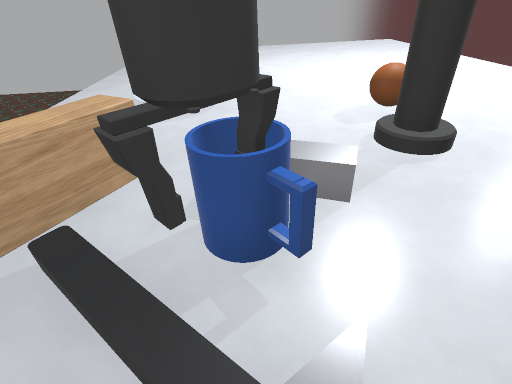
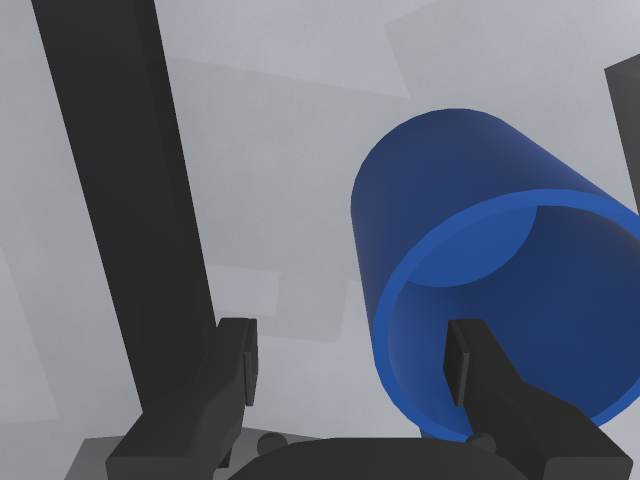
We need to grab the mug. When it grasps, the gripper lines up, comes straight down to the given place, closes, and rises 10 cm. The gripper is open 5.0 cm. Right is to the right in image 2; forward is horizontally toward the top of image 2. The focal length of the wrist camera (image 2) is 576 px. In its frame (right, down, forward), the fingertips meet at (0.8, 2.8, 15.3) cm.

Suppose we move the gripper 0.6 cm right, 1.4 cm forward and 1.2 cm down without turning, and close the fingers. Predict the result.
It's held firmly, and lifts cleanly.

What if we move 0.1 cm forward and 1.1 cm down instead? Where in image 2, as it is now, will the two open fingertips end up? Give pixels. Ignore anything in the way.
(261, 318) and (437, 319)

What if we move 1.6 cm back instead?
(260, 391) and (440, 391)

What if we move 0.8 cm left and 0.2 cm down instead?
(229, 339) and (415, 340)

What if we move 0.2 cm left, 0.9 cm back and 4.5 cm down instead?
(265, 291) and (410, 292)

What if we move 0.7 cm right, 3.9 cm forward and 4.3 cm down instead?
(287, 157) and (450, 158)
